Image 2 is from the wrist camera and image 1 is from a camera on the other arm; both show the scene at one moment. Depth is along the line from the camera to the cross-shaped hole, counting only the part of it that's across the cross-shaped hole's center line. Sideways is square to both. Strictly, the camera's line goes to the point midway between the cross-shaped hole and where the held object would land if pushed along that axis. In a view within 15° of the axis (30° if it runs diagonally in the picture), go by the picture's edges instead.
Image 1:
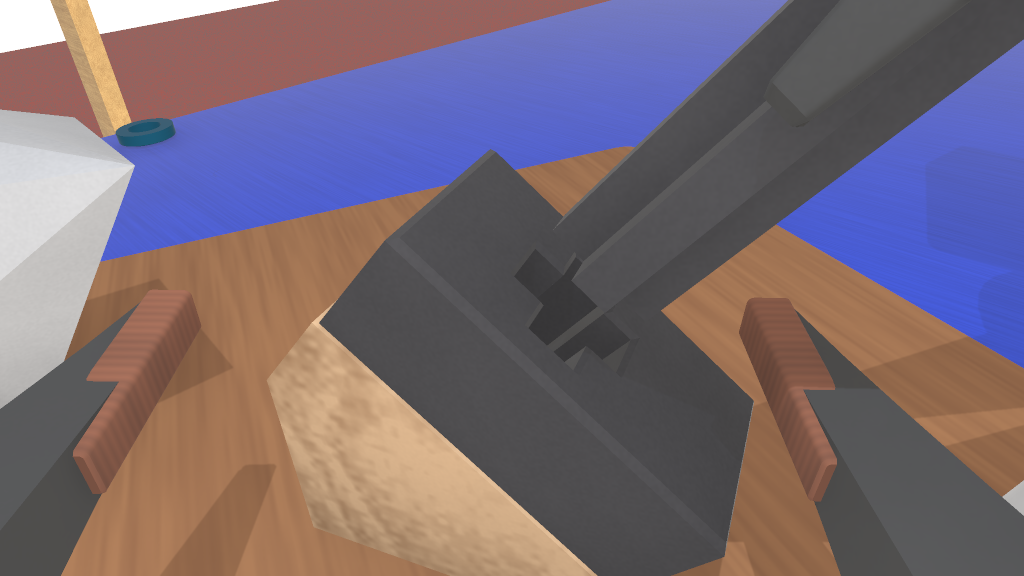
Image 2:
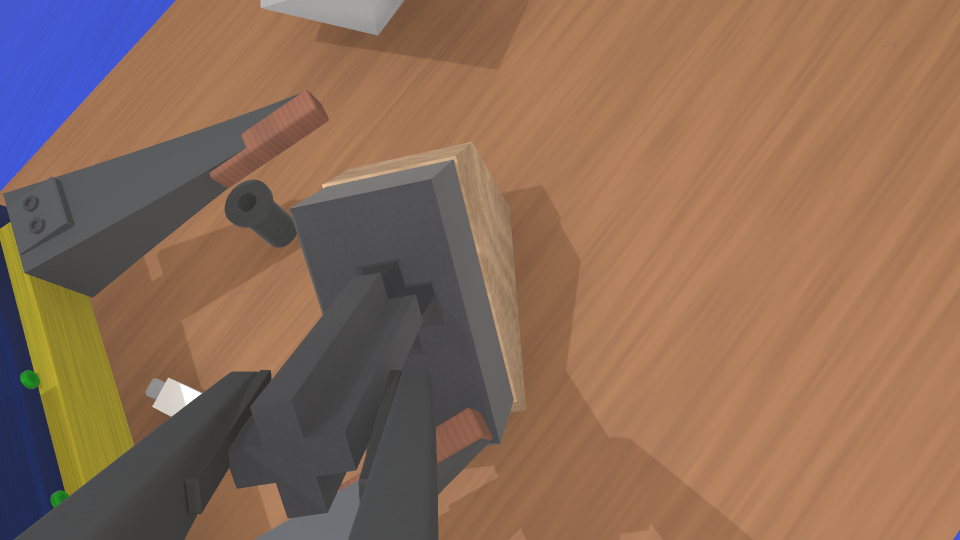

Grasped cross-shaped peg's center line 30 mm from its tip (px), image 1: (766, 129)
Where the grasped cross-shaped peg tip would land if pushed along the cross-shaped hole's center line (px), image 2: (389, 301)
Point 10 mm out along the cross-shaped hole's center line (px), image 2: (378, 326)

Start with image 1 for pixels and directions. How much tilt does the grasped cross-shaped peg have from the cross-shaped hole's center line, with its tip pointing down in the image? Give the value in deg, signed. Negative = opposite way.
1
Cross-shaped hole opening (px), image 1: (578, 307)
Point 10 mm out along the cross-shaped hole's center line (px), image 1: (620, 273)
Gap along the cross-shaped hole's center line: 8.8 mm
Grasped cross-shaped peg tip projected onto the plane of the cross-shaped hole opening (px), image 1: (568, 297)

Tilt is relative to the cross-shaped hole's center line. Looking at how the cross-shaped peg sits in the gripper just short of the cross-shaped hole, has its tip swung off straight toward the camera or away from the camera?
Its tip has swung 5° toward the camera.

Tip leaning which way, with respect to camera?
Toward the camera.
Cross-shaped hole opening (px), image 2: (391, 310)

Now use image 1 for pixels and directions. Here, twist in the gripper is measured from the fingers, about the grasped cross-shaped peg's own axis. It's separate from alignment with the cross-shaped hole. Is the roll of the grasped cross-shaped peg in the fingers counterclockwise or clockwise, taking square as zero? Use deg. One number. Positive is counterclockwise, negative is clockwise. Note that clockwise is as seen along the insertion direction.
13
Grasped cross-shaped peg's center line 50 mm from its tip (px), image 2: (312, 423)
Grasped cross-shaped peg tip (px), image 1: (604, 267)
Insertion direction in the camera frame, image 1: [-0.57, 0.52, 0.64]
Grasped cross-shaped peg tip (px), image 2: (377, 315)
